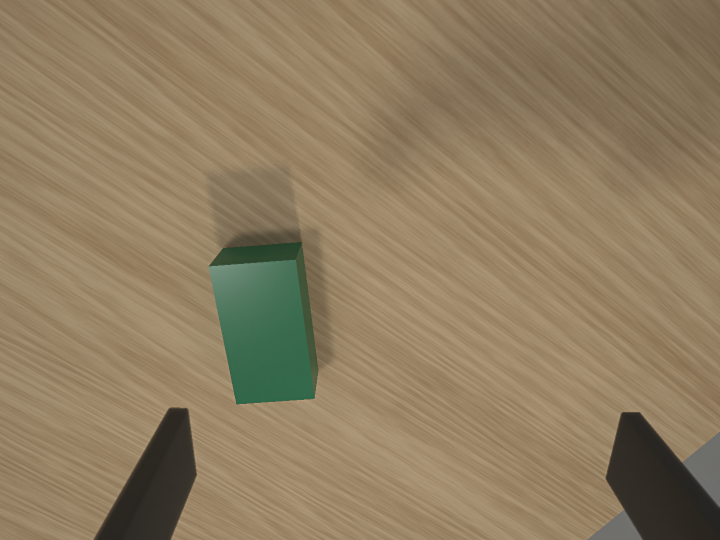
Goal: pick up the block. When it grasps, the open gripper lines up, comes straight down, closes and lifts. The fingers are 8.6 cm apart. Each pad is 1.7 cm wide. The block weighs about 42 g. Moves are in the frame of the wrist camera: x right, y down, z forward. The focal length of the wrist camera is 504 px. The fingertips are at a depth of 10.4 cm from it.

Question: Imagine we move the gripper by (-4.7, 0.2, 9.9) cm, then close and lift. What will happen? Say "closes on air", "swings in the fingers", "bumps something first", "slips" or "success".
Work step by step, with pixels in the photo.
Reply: Open fingertips: (157, 360) and (371, 363)
Their height above the table: 2.6 cm
Way in: clear.
Between the pads: nothing. They close 0.4 cm short of it.
Answer: closes on air
